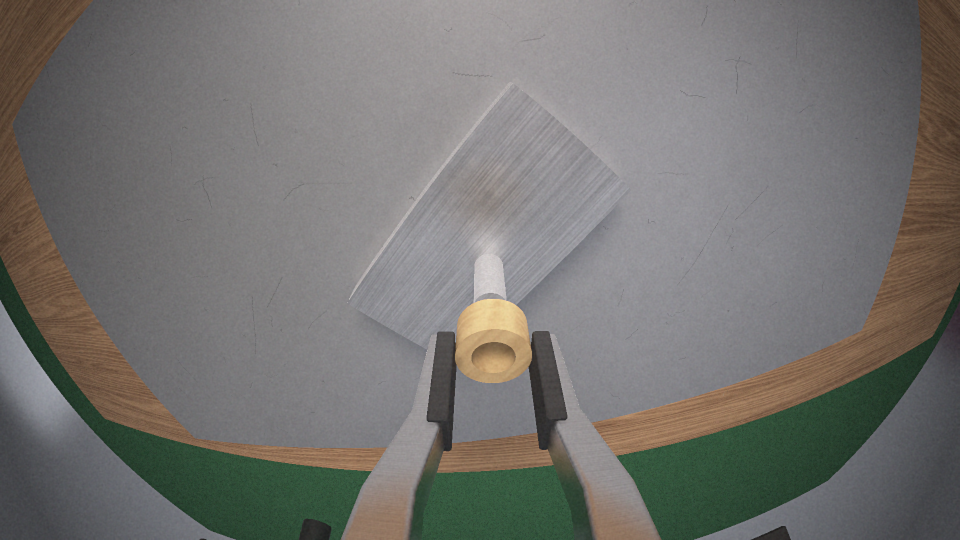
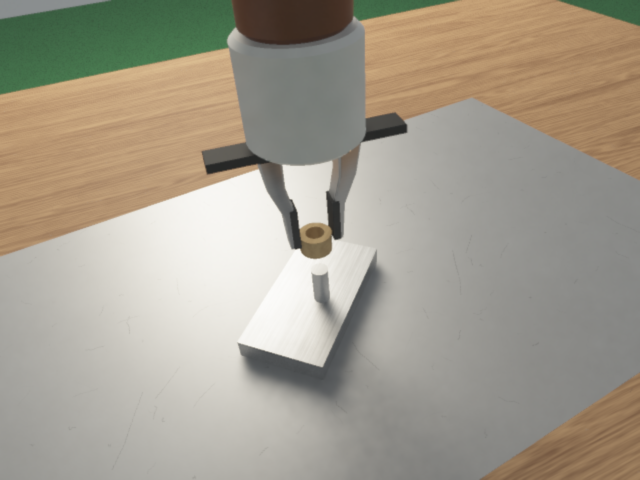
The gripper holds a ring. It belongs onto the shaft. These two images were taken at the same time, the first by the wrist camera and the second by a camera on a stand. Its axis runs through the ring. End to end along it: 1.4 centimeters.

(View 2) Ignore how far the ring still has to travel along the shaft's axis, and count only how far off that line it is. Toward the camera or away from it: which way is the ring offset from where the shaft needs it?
Away

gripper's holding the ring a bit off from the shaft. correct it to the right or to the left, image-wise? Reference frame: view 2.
to the right

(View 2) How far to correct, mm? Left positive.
-0.8 mm

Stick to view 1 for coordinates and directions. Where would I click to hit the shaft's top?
(490, 306)

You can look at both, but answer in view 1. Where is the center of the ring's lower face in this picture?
(492, 326)

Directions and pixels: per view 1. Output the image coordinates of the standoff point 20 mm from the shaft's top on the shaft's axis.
(492, 345)

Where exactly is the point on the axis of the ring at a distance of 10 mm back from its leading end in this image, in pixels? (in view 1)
(493, 348)

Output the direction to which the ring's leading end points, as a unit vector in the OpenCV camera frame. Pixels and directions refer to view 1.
[0.00, -0.52, 0.85]

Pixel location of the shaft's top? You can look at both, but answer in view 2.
(319, 269)

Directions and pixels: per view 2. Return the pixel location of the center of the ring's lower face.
(316, 248)

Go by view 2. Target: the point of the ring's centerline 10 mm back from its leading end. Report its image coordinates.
(315, 237)

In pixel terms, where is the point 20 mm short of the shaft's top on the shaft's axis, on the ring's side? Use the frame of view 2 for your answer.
(317, 247)

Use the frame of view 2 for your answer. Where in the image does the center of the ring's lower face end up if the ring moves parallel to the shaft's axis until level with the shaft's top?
(317, 265)

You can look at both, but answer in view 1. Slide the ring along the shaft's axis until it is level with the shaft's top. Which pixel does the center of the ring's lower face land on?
(490, 297)

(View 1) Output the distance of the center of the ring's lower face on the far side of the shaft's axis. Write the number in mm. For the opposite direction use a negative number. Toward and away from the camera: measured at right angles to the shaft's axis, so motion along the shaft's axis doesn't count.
-3.9

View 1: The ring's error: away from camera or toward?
Toward the camera.

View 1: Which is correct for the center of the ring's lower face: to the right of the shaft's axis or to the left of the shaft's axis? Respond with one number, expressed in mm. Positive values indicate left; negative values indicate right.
-0.3
